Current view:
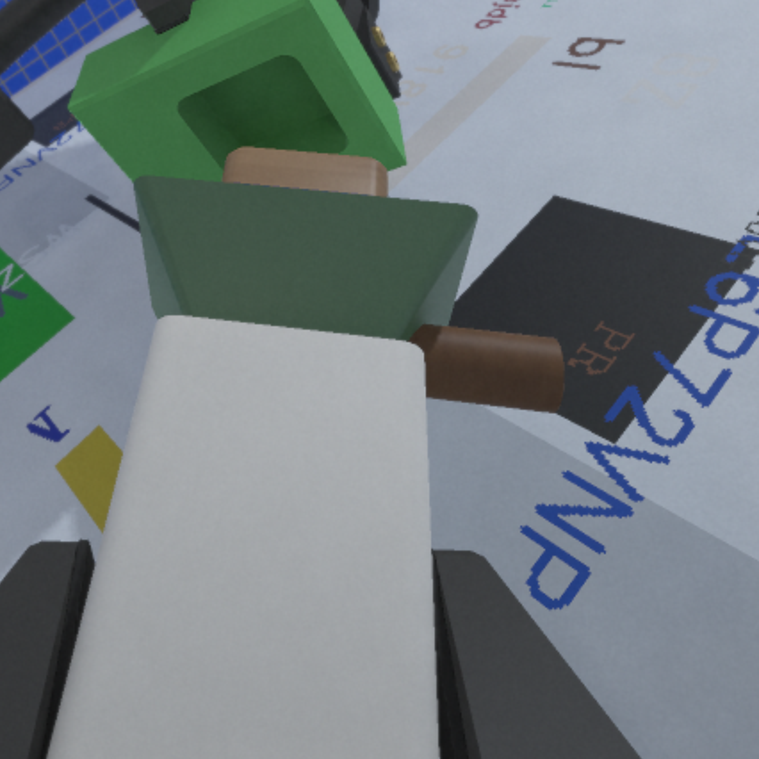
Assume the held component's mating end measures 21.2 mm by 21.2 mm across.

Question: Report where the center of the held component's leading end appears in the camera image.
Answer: (304, 203)
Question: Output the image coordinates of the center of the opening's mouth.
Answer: (263, 125)
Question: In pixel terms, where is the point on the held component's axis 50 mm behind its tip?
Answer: (262, 603)
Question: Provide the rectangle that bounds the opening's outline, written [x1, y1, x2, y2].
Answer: [170, 49, 354, 191]
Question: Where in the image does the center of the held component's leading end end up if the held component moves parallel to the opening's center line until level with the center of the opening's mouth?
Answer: (302, 118)
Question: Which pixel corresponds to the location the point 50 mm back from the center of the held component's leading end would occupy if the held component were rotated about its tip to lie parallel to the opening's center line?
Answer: (311, 597)
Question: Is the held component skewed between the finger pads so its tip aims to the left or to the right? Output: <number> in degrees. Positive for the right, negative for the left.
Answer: +7
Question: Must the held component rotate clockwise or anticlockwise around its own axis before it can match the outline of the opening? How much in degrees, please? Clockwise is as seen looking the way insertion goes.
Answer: Anticlockwise, 29°
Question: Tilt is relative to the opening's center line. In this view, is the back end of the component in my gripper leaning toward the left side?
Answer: Yes
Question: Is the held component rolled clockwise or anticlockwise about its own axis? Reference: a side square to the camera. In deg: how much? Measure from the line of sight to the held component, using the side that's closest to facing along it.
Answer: Anticlockwise, 2°
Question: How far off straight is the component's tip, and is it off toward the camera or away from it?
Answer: 3°, toward the camera
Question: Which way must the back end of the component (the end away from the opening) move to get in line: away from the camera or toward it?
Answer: Toward it
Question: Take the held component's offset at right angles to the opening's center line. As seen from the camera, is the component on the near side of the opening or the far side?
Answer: near
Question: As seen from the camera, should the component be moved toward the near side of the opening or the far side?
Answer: far
